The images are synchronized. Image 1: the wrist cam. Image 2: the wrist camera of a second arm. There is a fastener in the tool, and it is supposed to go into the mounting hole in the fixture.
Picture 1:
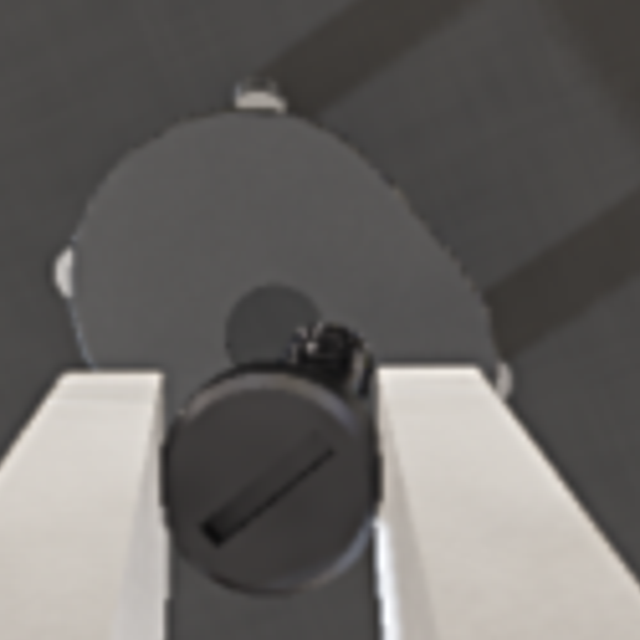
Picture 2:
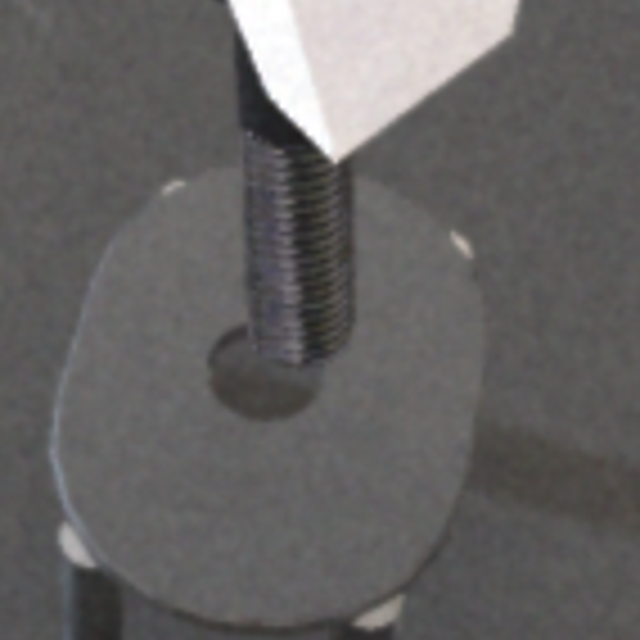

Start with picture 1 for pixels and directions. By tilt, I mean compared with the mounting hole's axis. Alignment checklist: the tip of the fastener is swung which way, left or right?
right
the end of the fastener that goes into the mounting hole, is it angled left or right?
right
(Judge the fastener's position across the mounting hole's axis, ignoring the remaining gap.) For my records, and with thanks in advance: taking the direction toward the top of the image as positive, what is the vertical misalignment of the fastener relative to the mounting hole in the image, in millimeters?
-0.7 mm
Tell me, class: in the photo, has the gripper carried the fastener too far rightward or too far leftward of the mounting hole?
It has carried it too far rightward.
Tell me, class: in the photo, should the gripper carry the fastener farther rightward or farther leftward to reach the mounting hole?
It should carry it farther leftward.
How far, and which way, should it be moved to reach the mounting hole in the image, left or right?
4.5 mm left
